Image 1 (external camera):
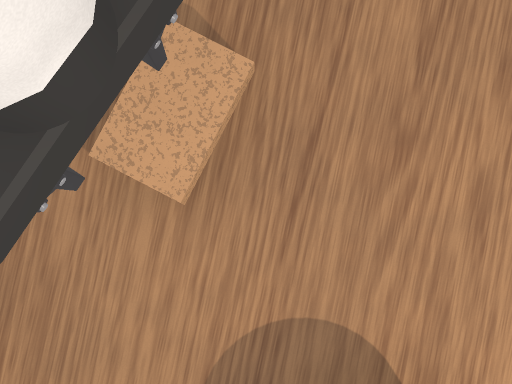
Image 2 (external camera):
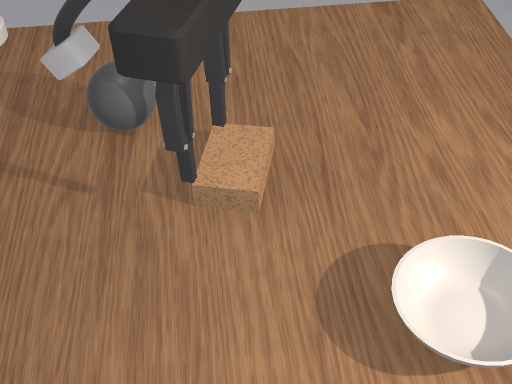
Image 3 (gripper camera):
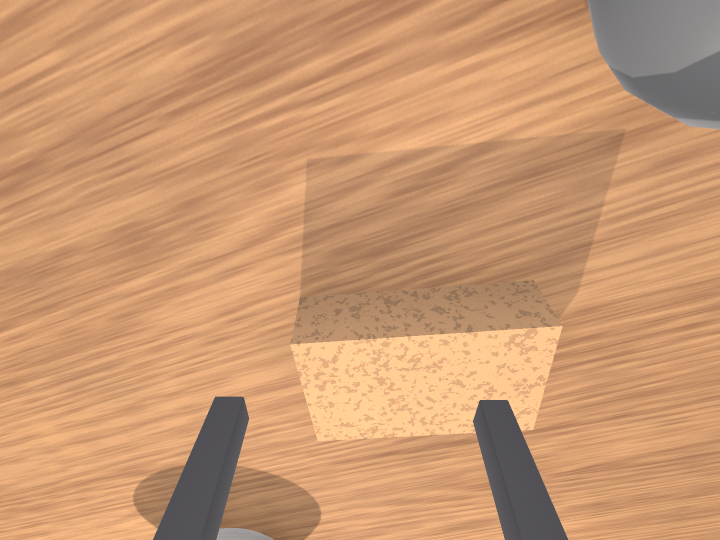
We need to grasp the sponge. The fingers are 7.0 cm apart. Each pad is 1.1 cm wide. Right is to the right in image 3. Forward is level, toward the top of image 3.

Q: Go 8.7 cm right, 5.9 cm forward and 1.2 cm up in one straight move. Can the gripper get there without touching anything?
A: Yes.
